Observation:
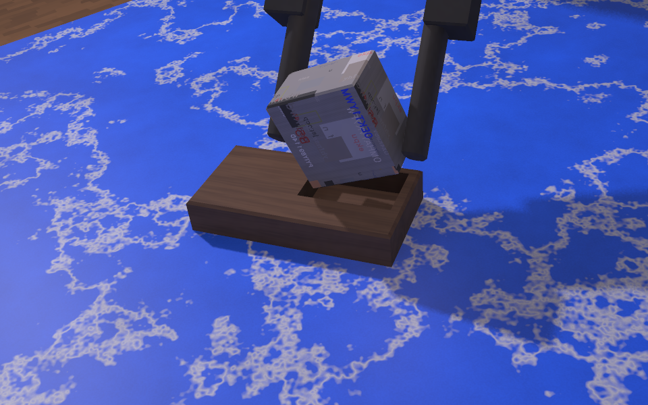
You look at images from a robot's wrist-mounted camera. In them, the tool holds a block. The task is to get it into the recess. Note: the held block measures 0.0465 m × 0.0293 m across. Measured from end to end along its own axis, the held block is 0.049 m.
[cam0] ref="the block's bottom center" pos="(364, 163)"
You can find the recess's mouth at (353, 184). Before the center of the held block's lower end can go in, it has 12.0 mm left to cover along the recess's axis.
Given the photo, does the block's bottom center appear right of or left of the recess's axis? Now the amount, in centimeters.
Right, 0.63 cm

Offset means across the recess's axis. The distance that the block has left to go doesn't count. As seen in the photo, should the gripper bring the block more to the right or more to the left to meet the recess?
It should bring it more to the left.

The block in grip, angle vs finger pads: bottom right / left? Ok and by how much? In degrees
Right, 21.0°

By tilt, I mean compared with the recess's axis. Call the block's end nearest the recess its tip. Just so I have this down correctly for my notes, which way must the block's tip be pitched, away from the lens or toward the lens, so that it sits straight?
Away

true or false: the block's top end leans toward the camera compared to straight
false

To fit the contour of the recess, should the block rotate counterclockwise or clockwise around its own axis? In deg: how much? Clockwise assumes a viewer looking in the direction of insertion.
0.0°
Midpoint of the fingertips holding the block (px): (344, 148)
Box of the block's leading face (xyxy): [316, 137, 414, 188]
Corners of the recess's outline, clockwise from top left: (320, 161), (409, 173), (390, 210), (297, 195)
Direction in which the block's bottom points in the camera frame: [0.45, 0.75, 0.49]
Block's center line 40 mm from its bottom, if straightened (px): (359, 88)
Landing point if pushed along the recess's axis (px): (366, 183)
